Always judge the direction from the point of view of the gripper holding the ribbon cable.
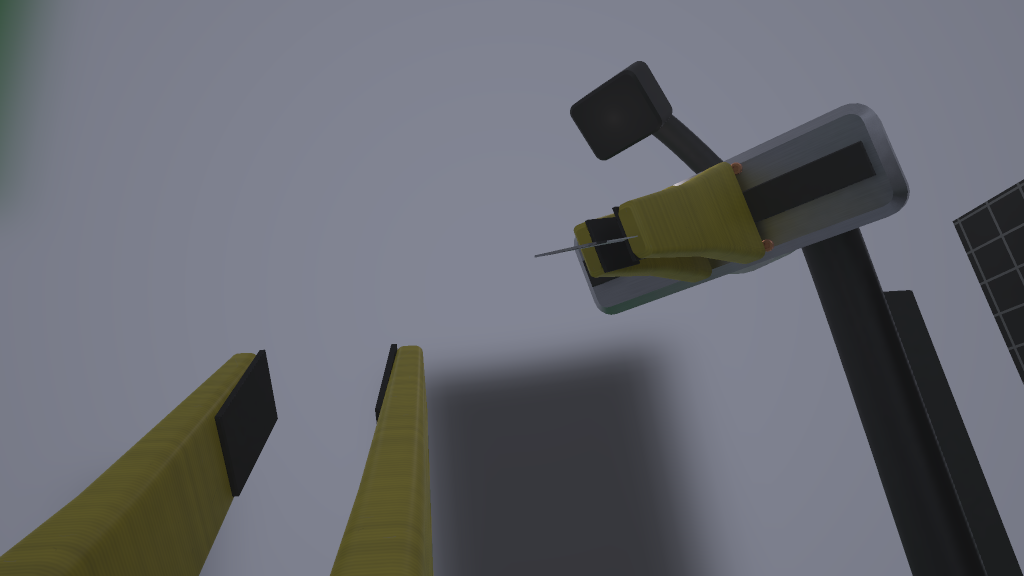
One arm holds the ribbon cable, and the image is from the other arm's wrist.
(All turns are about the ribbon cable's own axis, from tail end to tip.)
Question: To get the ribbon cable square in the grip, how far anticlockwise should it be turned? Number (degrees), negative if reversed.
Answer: -10
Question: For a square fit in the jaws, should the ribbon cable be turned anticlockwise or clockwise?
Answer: clockwise
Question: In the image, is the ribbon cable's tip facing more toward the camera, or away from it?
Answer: toward
